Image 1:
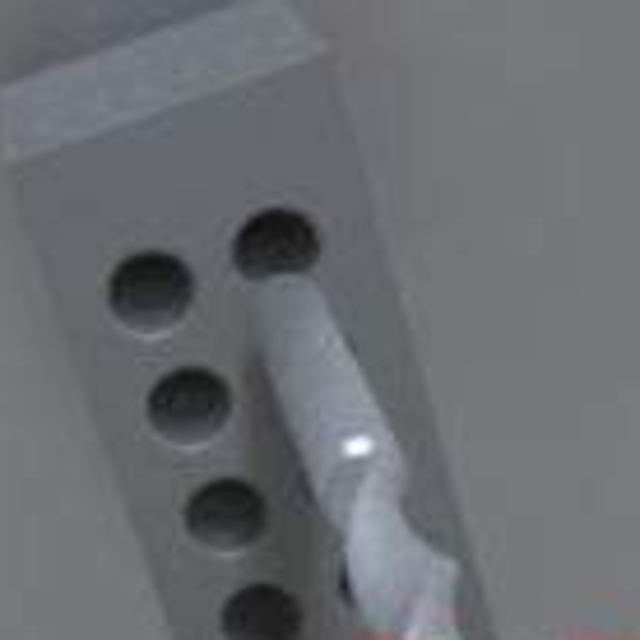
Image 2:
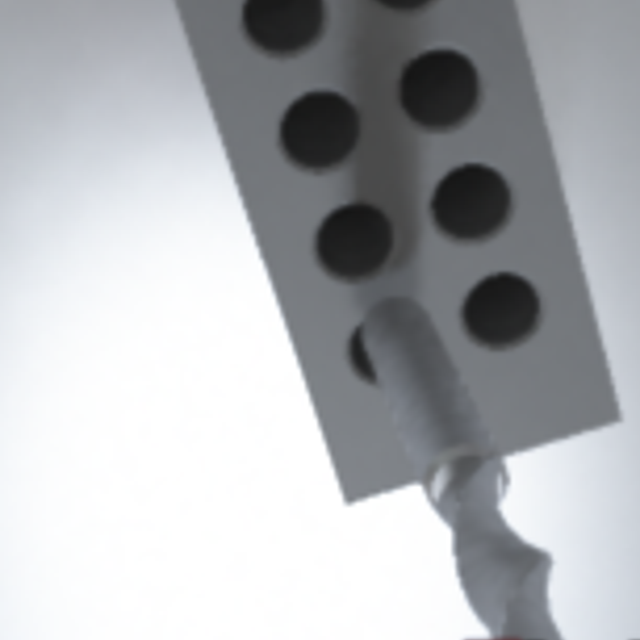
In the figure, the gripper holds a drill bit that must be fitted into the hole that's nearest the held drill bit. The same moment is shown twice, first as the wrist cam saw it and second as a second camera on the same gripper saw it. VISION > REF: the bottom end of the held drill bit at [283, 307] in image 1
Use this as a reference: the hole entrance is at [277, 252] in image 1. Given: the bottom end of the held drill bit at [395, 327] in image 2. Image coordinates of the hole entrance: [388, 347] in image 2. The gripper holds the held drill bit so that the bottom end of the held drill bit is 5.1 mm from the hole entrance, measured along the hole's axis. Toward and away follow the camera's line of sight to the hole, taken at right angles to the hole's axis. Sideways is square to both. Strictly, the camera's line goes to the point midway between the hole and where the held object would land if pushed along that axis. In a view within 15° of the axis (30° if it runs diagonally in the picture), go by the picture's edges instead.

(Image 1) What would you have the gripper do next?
Move the drill bit 2.0 mm to the right and 4.2 mm toward the viewer. Then slide it straight in.
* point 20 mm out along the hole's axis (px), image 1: [307, 312]
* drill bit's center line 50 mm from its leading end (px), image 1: [374, 510]
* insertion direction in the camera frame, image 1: [0.00, -0.38, 0.92]
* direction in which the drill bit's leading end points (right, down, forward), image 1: [0.00, -0.40, 0.92]
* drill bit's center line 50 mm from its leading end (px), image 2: [477, 508]
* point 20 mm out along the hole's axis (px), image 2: [414, 412]
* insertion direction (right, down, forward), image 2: [0.00, -0.41, 0.91]
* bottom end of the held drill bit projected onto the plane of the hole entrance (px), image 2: [388, 312]
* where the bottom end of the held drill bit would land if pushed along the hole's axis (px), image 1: [276, 292]
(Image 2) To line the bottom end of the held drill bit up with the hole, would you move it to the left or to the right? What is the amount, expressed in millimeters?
left, 1.7 mm
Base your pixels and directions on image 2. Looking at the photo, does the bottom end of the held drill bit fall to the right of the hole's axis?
yes
